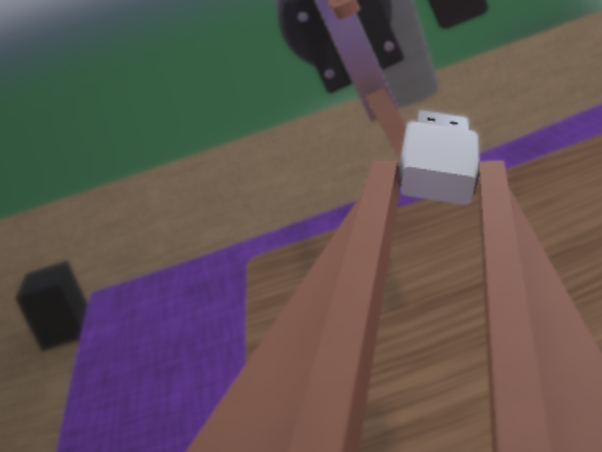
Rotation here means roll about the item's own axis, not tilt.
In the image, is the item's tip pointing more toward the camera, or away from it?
away
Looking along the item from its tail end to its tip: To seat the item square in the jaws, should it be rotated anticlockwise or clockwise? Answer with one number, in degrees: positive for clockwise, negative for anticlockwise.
-10
